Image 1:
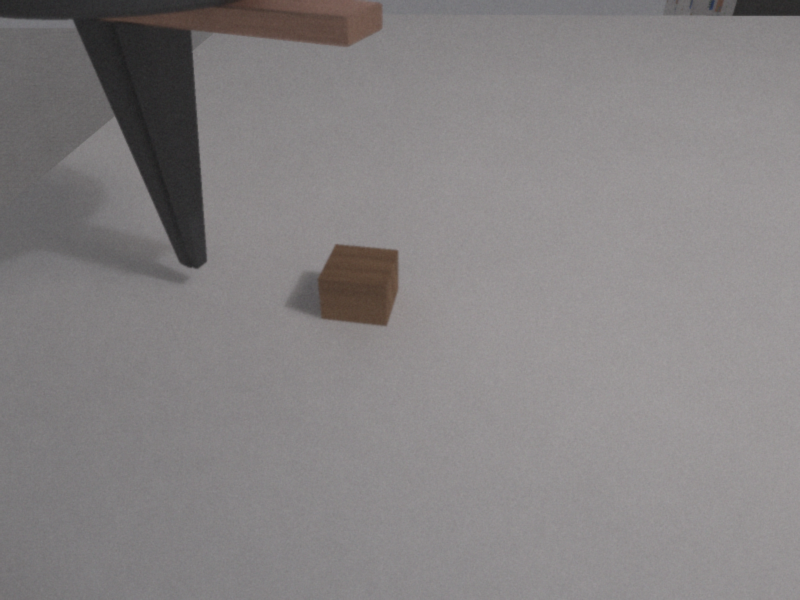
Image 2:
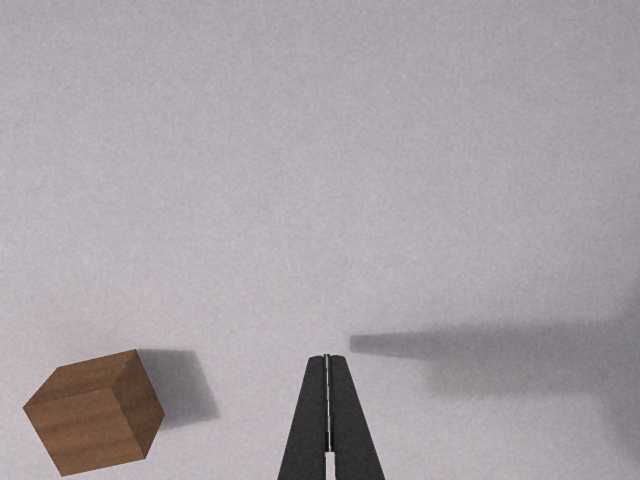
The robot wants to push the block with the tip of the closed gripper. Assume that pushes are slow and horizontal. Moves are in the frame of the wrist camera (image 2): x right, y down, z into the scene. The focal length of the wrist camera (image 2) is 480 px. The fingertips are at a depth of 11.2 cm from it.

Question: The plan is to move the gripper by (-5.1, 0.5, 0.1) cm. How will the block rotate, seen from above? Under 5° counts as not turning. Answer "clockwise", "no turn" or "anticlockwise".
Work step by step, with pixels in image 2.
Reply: The push goes from (327, 362) to (110, 380).
In image 2, it goes mostly left.
The center of mass is at (99, 411).
The push's line passes above the center of mass.
Pushing left, above the center of mass, turns it counterclockwise.
Answer: anticlockwise

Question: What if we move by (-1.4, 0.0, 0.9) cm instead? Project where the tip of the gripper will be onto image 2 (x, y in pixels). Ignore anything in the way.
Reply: (272, 353)
